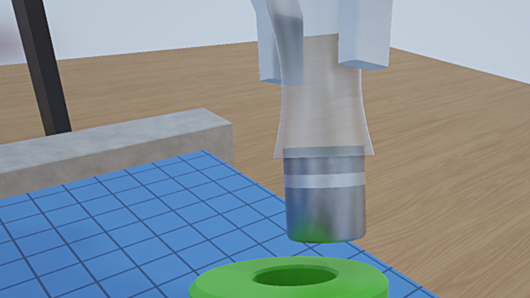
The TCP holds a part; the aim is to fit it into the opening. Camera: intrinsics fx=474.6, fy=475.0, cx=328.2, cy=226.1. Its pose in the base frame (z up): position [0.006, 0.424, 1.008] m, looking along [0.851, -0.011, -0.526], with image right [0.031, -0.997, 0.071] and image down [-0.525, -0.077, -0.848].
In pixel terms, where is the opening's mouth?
(294, 274)
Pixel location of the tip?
(326, 236)
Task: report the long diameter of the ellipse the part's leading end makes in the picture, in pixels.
76 px
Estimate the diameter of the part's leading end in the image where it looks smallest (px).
13 px
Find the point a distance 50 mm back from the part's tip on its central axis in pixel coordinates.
(321, 80)
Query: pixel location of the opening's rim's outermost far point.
(295, 265)
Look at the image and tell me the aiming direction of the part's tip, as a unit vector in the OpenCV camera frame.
[0.03, 0.99, 0.15]
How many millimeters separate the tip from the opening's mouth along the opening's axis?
11 mm
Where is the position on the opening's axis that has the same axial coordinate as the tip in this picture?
(293, 240)
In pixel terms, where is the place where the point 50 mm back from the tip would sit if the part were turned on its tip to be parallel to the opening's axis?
(323, 80)
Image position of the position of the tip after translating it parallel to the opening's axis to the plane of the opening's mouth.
(327, 269)
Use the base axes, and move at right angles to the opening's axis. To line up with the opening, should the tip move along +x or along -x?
-x
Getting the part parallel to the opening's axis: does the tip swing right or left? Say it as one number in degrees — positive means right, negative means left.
-1
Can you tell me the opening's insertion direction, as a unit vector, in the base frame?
[-0.40, -0.10, -0.91]
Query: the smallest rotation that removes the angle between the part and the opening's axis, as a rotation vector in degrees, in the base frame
[1, 1, 0]
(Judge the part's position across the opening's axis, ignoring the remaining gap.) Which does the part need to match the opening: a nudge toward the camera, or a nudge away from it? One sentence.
It needs a nudge toward the camera.
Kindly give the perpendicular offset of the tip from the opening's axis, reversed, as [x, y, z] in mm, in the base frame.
[-6.4, 10.4, 1.7]
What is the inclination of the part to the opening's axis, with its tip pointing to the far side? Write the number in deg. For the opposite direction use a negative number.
1
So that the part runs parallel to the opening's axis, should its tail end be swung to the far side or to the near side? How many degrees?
Far side, 1°
